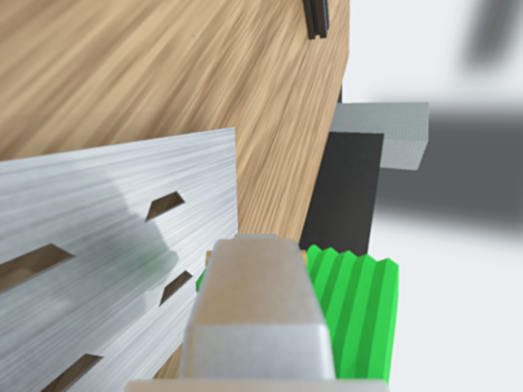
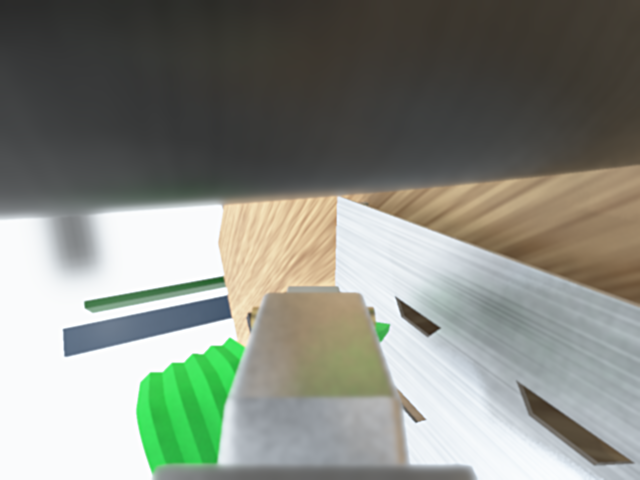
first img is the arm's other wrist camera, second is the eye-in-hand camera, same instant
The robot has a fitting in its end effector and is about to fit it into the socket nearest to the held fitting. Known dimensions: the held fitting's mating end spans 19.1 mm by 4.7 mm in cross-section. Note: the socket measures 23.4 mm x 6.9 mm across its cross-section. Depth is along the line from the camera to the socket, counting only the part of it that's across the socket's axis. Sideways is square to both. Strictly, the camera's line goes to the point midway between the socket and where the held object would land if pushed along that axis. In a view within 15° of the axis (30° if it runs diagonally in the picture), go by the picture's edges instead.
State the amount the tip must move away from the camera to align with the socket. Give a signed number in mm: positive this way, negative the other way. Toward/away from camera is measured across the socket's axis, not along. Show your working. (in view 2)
View 2: tip at [380, 326], socket at [414, 318]
View 1: tip at [202, 276], socket at [176, 284]
Let g be the gap along the axis, d the offset away from view 2's camera, and s the offset downward in view 2
s ≈ -0.9 mm
In view 2 it looks 12.0 mm out along the axis: 0.8 g + 0.6 d = 12.0
In view 1 it looks -6.4 mm across the axis (down is positive): -1.0 d - 0.06 s = -6.4
Solving: g = 10.2 mm, d = 6.5 mm
Answer: -6.5
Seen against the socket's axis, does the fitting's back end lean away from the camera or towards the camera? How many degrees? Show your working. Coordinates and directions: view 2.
If it were straight, the fitting would be seen about 59° from end-on
It's seen about 58° from end-on
Its back end leans 59 - 58 = 1° towards the camera, so its tip points away from the camera
Answer: towards, 1 degree
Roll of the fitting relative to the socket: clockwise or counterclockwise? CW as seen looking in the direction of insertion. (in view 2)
counterclockwise
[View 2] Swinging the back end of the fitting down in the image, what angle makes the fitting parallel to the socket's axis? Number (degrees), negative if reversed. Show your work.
Tip at [380, 326]
50 mm back along its center line: [249, 397]
If it were straight, that would be at [240, 367]
The difference has a component of 31.1 px down in the image
At about 3.68 px/mm, that's 31.1 / 3.68 = 8.5 mm
Its back end leans asin(8.5 / 50) = 10° that way, so its tip points up in the image
Answer: -10
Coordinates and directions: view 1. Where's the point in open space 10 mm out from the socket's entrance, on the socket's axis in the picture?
[194, 290]
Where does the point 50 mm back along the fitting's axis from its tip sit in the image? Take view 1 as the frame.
[310, 310]
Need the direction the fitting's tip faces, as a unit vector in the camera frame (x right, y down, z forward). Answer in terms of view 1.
[-0.84, -0.07, 0.54]
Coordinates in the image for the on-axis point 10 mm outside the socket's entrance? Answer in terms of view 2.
[391, 325]
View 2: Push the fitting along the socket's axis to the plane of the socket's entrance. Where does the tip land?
[403, 319]
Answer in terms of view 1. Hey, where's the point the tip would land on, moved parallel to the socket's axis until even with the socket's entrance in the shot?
[183, 270]
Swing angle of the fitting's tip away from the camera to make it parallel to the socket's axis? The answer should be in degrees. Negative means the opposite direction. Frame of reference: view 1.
-10
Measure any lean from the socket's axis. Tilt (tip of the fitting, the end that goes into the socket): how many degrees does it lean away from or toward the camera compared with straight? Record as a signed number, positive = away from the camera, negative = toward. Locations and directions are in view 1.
10°
